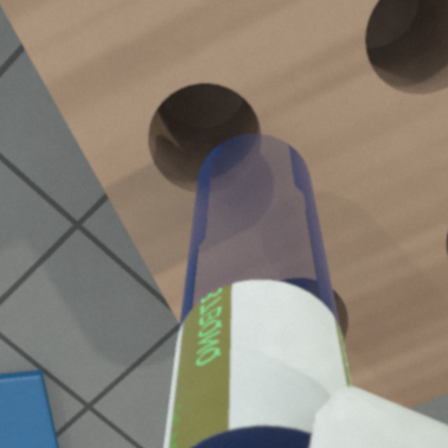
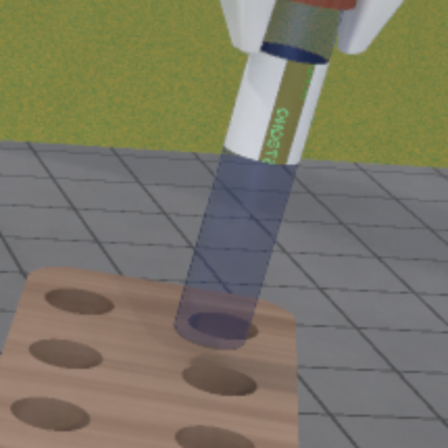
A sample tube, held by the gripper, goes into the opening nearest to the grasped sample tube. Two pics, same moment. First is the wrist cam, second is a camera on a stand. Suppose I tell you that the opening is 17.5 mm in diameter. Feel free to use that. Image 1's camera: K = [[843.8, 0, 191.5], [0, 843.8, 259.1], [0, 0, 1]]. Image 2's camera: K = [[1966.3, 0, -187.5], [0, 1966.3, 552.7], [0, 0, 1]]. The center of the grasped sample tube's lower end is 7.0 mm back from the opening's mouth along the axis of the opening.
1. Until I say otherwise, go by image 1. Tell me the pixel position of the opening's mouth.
(204, 139)
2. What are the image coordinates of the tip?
(253, 185)
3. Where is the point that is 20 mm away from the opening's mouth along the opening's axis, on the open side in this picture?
(206, 180)
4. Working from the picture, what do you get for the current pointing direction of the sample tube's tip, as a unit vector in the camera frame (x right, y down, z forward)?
[0.05, -0.46, 0.89]
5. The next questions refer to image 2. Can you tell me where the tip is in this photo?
(208, 337)
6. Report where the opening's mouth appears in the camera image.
(219, 380)
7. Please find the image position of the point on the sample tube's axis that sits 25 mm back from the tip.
(237, 235)
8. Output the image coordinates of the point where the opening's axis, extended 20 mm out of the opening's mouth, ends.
(237, 299)
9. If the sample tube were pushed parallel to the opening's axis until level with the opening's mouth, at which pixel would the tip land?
(202, 364)
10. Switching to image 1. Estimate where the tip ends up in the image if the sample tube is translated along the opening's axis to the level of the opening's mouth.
(251, 171)
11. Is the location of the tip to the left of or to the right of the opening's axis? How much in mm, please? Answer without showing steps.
6.6 mm right
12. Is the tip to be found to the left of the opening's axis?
no
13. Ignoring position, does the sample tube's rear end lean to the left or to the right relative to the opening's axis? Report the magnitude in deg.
3° left
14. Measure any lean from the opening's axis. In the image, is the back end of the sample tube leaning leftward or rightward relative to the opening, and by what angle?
Leftward, 3°
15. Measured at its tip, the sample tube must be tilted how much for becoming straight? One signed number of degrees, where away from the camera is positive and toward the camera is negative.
+3°
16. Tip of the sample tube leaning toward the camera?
Yes
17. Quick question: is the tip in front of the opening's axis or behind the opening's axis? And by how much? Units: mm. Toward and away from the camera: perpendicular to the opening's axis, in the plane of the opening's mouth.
6.0 mm behind
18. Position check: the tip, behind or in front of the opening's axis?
behind
